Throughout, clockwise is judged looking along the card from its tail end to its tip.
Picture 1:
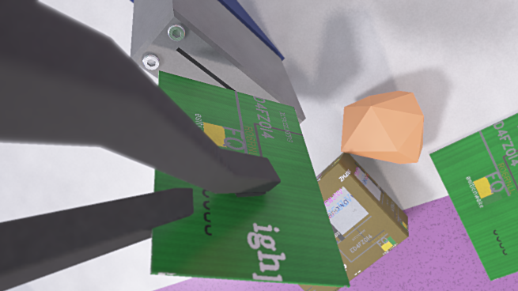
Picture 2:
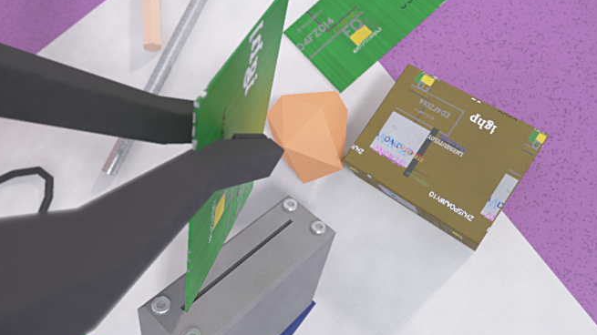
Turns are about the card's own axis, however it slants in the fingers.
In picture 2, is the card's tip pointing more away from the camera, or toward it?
Away

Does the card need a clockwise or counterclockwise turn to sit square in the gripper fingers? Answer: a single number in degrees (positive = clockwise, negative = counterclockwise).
24.0
